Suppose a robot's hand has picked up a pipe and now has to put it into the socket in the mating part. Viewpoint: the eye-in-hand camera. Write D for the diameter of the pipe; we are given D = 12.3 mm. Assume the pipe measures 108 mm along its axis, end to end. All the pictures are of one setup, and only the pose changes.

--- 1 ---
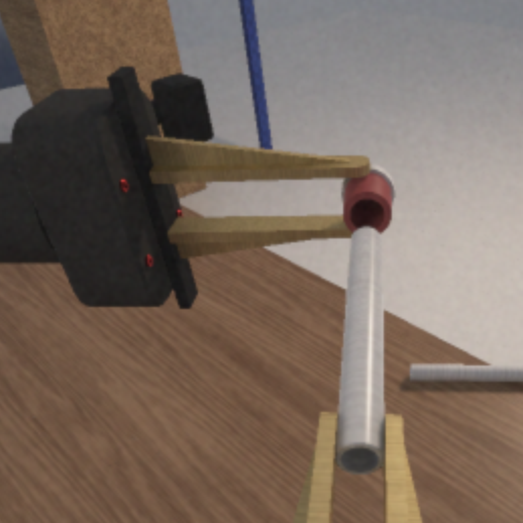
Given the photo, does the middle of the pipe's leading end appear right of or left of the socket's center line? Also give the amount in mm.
0 mm

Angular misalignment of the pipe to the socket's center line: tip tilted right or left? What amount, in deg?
0°

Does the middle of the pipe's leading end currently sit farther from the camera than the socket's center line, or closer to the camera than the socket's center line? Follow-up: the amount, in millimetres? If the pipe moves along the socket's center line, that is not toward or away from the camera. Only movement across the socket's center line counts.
0 mm

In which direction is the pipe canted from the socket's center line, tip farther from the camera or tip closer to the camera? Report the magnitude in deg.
0°

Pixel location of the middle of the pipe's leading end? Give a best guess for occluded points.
(366, 242)

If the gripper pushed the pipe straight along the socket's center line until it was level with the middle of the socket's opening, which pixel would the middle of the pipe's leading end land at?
(367, 215)

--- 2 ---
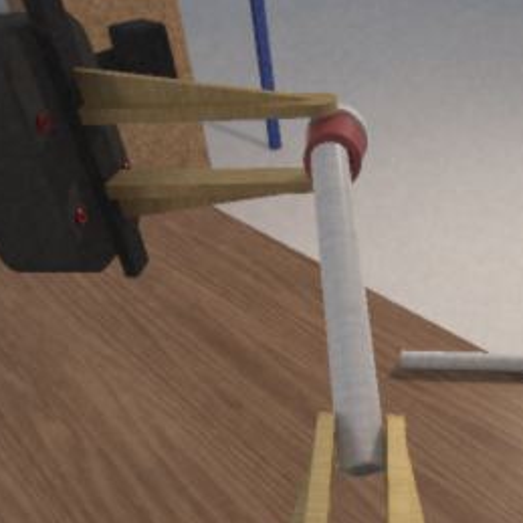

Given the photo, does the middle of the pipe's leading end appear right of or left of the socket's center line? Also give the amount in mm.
left, 1 mm

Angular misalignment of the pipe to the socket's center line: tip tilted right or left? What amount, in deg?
left, 13°

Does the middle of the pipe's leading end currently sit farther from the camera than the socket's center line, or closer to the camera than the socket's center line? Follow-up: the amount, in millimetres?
closer, 4 mm

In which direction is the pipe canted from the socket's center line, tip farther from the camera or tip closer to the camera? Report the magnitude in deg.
closer, 20°

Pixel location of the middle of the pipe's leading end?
(329, 157)

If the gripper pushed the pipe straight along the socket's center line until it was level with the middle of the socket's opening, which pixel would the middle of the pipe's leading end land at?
(330, 150)

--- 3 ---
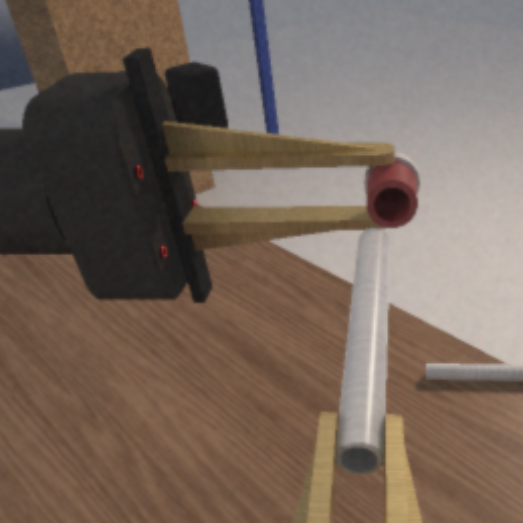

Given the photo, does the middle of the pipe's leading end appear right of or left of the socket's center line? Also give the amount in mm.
left, 7 mm

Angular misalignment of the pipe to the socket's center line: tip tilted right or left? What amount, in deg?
right, 1°

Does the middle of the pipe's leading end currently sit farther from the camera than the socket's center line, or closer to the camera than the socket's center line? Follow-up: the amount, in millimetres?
farther, 8 mm

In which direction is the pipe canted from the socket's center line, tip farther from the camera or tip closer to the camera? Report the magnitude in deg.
0°

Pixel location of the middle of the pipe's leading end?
(373, 242)

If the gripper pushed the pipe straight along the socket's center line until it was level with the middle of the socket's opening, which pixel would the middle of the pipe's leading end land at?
(374, 224)

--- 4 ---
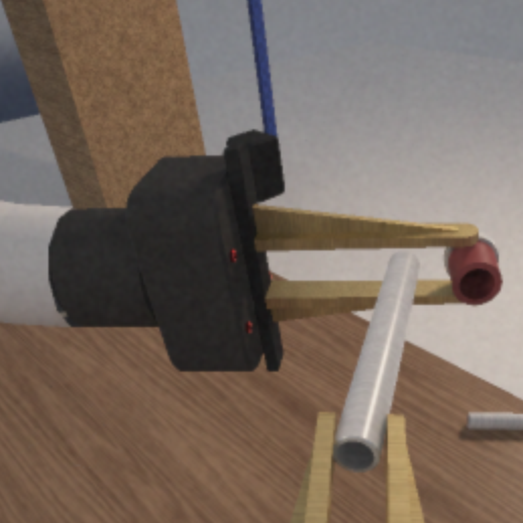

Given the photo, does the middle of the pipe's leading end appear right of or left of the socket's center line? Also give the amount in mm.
left, 27 mm

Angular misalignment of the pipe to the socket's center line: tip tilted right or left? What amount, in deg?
right, 7°

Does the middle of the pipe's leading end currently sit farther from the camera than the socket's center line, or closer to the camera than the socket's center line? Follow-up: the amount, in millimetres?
closer, 16 mm

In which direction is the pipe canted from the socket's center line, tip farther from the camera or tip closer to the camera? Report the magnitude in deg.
farther, 5°

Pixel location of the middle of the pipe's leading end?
(404, 265)

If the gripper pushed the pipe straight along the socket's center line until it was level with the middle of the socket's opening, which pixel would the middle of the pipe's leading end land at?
(403, 261)

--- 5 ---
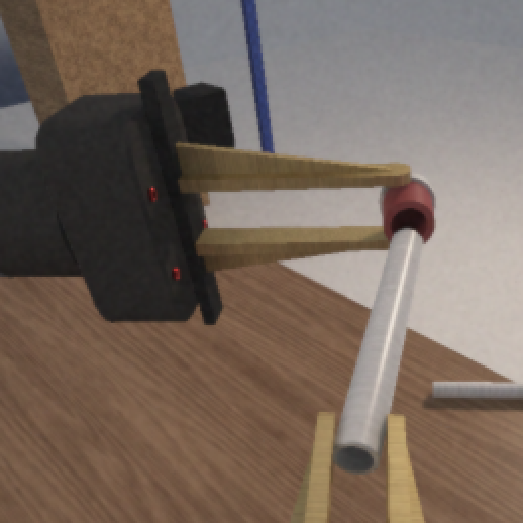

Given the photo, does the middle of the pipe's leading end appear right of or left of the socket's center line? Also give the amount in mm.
left, 1 mm

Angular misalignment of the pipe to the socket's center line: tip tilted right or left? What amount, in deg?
right, 9°

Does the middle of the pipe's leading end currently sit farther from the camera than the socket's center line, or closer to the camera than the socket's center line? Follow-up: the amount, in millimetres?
farther, 3 mm

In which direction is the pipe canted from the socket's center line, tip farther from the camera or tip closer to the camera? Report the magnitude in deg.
0°

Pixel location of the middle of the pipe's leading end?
(407, 244)

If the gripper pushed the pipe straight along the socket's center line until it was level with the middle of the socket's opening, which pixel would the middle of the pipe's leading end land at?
(406, 233)

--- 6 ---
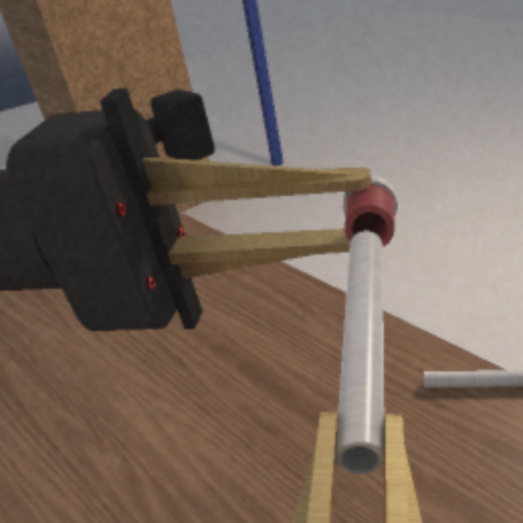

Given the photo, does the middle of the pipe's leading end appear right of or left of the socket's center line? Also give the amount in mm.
left, 1 mm

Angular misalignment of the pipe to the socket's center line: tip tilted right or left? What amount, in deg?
0°

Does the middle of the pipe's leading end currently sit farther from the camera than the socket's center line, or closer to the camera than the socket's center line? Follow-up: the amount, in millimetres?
farther, 1 mm

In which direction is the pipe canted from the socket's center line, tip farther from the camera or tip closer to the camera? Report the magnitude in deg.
farther, 1°

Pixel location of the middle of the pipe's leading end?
(366, 246)

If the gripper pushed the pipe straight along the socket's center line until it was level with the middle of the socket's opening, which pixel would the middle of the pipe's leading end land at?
(366, 230)

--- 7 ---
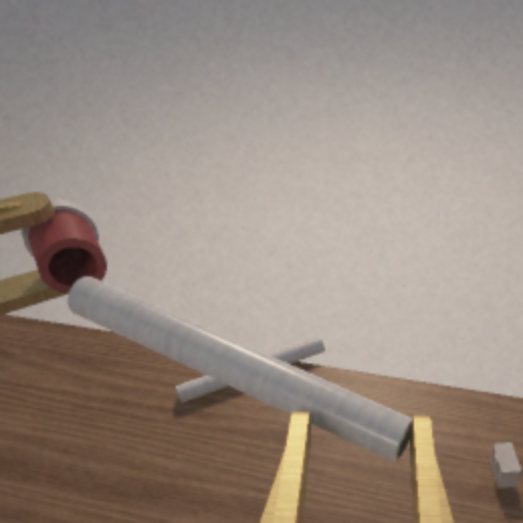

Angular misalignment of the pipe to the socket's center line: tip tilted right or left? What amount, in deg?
left, 33°

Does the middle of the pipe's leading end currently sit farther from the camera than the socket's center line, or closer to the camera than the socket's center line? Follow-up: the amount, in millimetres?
farther, 2 mm

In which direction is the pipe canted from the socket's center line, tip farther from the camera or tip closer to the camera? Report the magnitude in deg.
closer, 5°

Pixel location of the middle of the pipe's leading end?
(84, 295)

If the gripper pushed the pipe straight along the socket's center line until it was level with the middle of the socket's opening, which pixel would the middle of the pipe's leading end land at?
(74, 272)

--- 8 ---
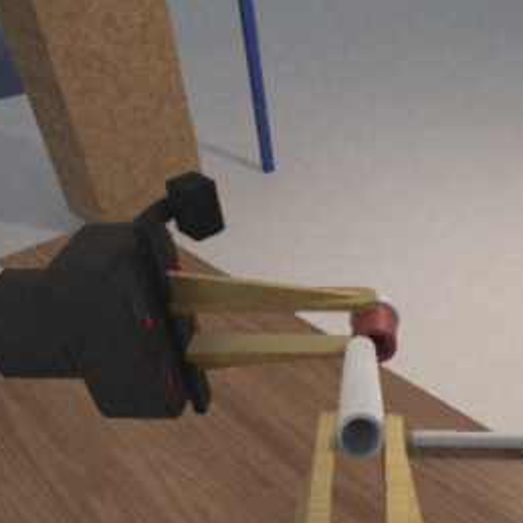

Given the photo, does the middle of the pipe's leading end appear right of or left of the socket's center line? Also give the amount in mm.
left, 6 mm

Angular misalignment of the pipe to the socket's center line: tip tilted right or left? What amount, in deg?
left, 1°

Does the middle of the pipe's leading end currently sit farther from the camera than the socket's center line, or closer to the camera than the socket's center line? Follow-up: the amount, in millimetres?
closer, 6 mm

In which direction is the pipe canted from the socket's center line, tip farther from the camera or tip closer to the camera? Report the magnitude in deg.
farther, 28°

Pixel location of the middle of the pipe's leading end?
(360, 350)

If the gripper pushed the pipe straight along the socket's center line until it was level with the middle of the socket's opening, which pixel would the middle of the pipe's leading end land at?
(361, 336)
